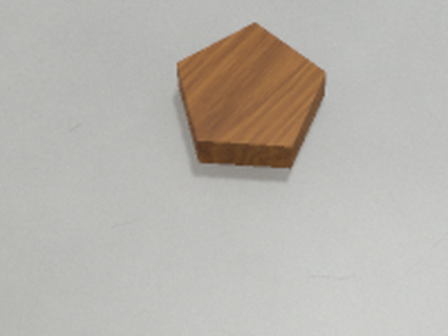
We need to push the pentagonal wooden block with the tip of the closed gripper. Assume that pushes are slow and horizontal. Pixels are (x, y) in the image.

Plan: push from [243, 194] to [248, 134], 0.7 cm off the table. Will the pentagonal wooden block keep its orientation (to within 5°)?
Yes.
